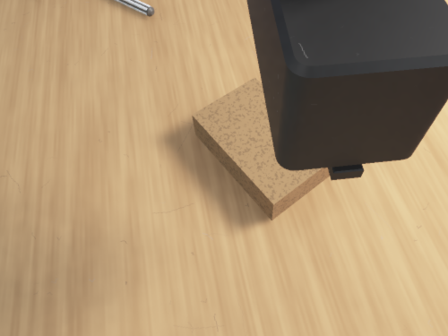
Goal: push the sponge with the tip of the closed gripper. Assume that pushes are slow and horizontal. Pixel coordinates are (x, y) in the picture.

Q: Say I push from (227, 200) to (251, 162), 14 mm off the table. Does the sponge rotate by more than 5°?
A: No
